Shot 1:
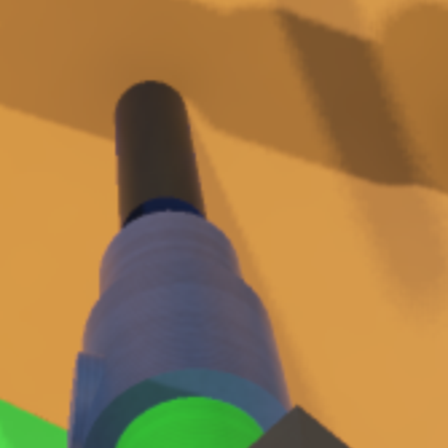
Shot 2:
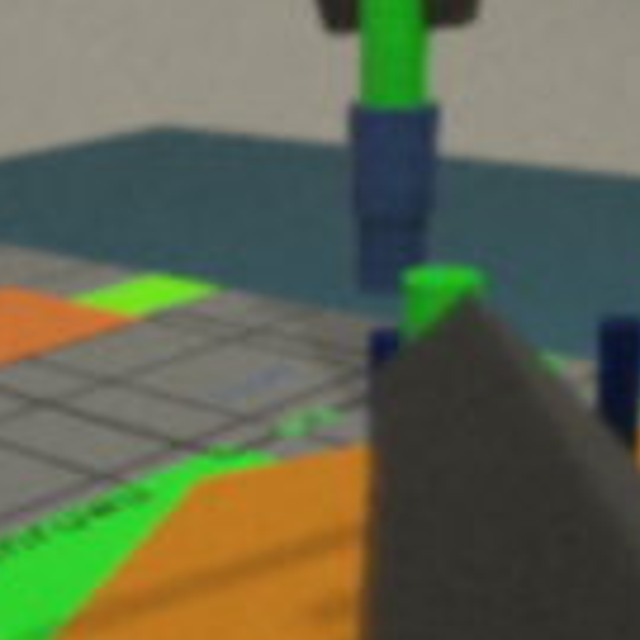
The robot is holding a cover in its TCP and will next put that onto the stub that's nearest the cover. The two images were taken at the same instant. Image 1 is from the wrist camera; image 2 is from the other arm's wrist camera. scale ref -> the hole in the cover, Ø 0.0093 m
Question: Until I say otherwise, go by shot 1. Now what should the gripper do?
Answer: It's lined up and straight, so guide it straight on.
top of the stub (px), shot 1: [165, 239]
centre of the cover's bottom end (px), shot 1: [169, 276]
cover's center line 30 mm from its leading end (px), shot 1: [188, 437]
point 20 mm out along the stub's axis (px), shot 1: [175, 328]
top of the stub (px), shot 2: [391, 333]
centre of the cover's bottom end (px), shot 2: [391, 287]
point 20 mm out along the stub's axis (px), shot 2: [392, 229]
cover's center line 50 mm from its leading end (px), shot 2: [394, 12]
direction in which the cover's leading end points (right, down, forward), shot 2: [0.04, 0.94, 0.34]
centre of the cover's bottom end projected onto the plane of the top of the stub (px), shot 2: [391, 333]
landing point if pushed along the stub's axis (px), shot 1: [165, 239]
